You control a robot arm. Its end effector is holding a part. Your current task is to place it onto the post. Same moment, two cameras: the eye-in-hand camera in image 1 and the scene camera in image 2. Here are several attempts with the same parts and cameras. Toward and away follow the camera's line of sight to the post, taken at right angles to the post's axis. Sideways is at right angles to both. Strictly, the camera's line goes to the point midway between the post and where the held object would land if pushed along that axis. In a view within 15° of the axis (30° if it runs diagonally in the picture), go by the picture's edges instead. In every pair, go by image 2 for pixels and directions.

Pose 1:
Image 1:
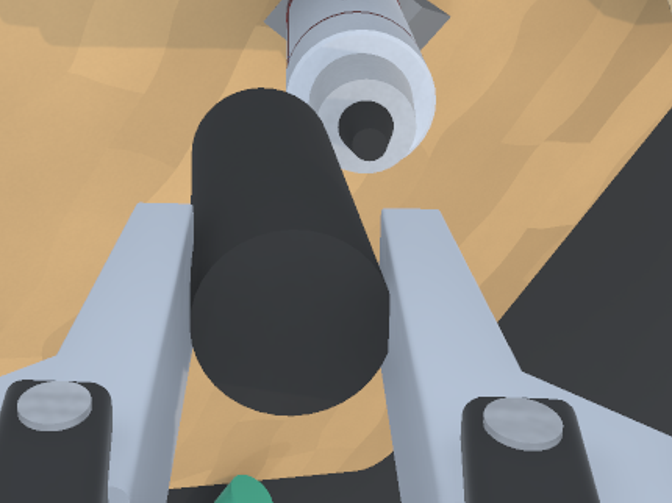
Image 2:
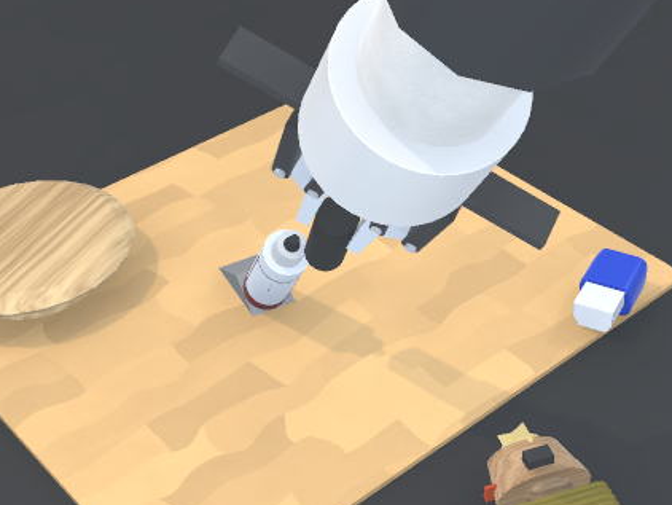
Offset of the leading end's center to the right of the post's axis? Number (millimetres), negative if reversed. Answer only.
12.9

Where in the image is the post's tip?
(295, 239)

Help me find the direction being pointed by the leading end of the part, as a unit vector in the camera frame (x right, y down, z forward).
[-0.18, 0.39, 0.90]

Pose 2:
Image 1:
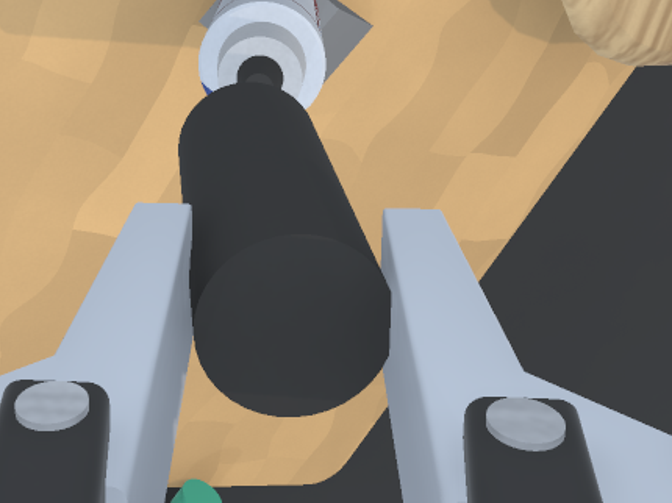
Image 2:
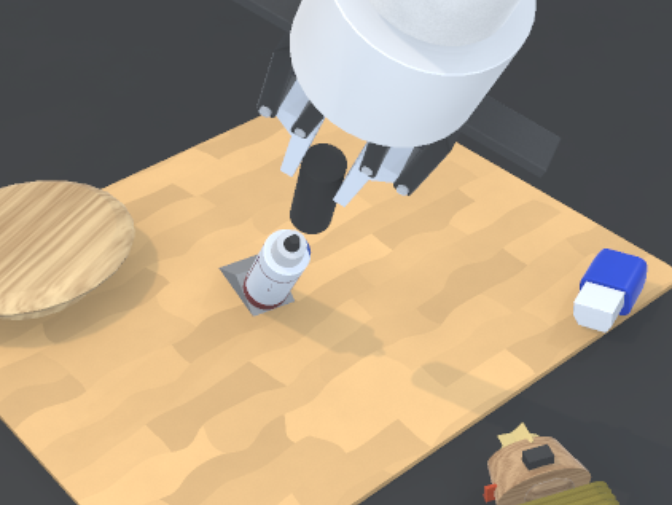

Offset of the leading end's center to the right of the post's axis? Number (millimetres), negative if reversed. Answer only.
0.6

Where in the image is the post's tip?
(295, 239)

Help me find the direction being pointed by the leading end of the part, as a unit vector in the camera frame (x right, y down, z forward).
[-0.19, 0.49, 0.85]

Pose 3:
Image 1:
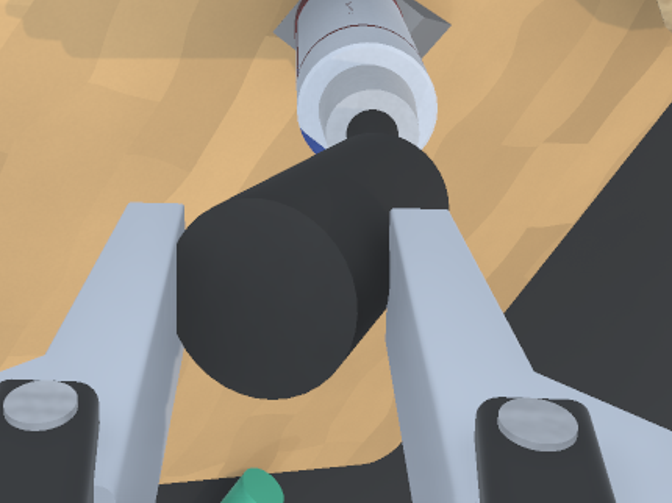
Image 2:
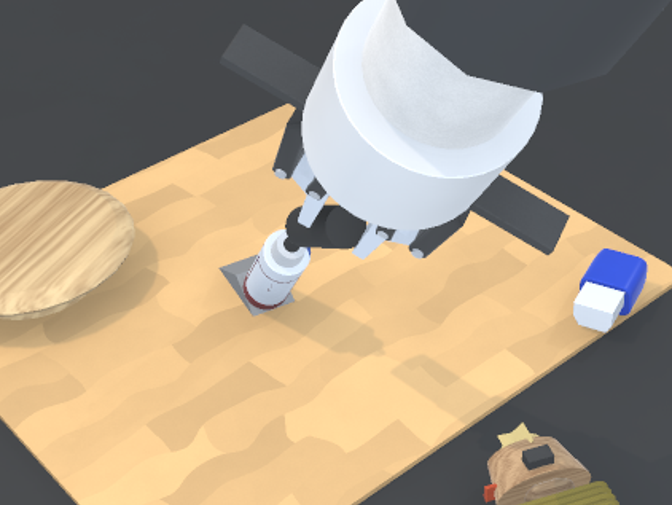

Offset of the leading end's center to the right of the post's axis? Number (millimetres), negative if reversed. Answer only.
0.7

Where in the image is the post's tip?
(295, 239)

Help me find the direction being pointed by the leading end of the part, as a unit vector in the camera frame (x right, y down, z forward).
[-0.44, 0.03, 0.90]

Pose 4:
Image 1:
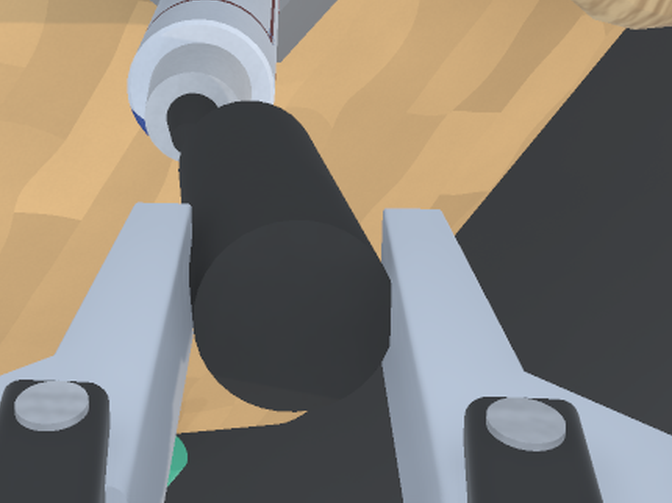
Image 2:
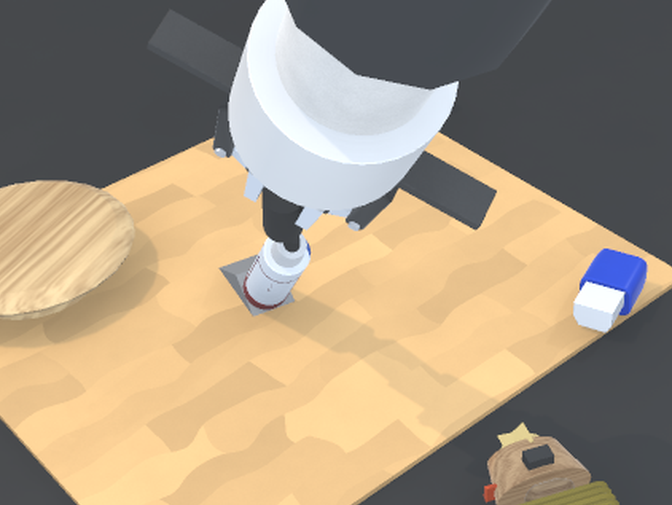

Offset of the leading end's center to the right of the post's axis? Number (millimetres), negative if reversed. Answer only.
-7.8

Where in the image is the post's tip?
(295, 239)

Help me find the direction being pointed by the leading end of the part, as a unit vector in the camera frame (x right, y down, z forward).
[-0.10, 0.31, 0.94]
